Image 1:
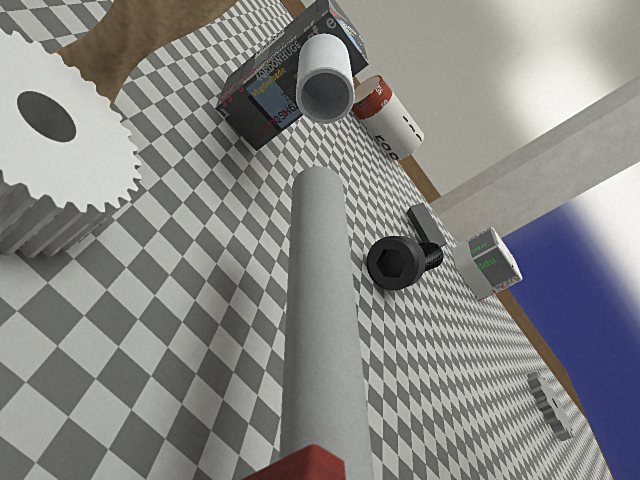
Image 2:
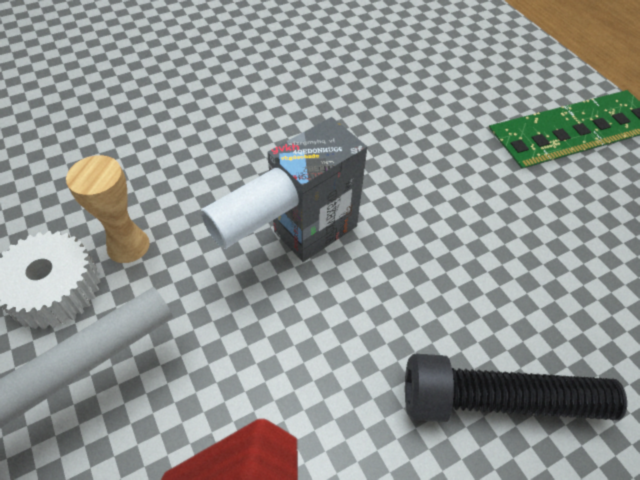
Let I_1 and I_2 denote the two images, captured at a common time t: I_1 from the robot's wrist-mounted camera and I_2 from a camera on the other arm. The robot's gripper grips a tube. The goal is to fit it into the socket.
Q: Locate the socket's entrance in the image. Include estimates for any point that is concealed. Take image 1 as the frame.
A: x=325, y=96
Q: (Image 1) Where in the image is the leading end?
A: x=317, y=188
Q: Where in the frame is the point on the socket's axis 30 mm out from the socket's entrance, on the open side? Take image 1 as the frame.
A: x=326, y=140
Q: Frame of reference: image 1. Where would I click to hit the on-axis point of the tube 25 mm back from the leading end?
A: x=319, y=244
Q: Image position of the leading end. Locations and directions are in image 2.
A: x=163, y=302
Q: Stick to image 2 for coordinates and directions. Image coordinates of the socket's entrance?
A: x=212, y=229
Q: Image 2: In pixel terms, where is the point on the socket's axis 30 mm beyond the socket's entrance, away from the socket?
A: x=143, y=270
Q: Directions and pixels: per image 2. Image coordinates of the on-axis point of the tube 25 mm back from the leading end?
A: x=101, y=340
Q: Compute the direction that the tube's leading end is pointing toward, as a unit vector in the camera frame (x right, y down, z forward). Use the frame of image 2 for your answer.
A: [0.77, -0.50, 0.39]
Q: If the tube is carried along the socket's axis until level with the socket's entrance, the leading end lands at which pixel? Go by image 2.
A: x=229, y=261
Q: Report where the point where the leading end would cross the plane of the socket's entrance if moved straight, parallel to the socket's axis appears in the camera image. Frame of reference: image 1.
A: x=317, y=140
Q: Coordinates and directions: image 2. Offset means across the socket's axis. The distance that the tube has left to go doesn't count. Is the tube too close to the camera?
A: No.
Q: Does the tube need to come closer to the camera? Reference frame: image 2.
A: Yes.
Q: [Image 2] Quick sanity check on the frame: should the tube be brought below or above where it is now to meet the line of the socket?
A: Above
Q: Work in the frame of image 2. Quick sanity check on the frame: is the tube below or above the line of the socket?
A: Below
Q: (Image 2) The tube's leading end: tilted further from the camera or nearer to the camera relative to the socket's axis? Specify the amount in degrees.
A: 1 degree further
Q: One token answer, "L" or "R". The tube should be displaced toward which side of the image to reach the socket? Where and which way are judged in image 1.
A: R
